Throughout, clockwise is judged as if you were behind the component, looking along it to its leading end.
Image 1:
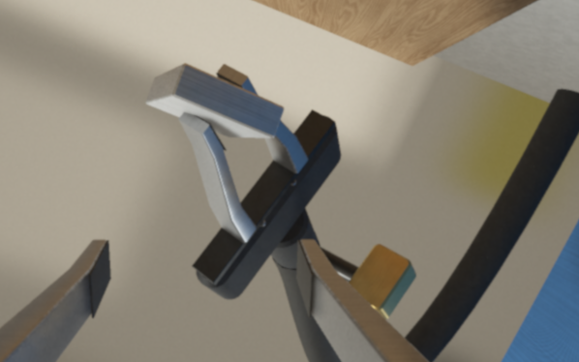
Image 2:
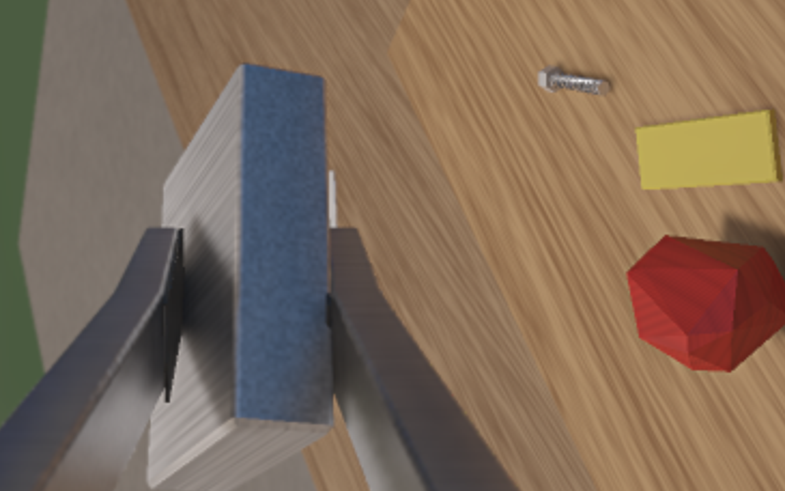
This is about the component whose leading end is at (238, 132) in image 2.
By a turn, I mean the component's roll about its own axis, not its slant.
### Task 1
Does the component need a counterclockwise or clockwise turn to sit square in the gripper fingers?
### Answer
counterclockwise
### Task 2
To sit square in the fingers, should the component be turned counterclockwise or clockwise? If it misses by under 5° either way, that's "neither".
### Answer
counterclockwise
